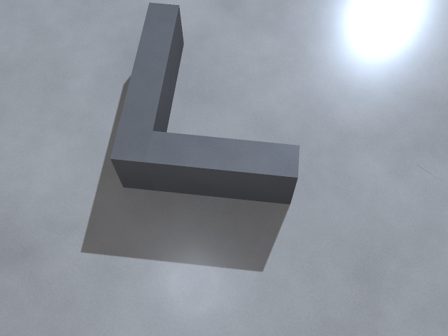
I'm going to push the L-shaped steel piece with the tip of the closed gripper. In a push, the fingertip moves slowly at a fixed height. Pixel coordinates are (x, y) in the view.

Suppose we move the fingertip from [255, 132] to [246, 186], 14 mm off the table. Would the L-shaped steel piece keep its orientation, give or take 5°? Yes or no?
No
